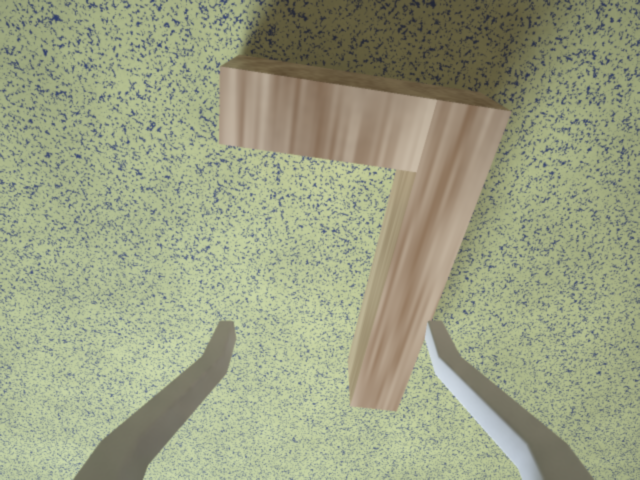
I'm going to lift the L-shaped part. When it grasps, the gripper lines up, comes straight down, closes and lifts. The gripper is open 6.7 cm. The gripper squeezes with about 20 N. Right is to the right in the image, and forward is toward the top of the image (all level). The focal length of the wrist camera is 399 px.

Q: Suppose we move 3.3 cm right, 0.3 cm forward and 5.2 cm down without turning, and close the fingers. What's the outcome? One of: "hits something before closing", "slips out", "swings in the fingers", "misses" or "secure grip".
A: secure grip

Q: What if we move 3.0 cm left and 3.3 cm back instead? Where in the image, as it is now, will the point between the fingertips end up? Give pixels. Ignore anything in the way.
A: (253, 391)

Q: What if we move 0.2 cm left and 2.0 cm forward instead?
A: (324, 285)

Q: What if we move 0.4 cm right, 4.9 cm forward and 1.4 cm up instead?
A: (349, 227)

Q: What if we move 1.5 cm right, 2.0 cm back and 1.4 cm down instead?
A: (366, 343)

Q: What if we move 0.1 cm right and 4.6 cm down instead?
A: (331, 258)

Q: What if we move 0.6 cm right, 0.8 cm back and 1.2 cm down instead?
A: (346, 324)

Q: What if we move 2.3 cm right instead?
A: (396, 331)
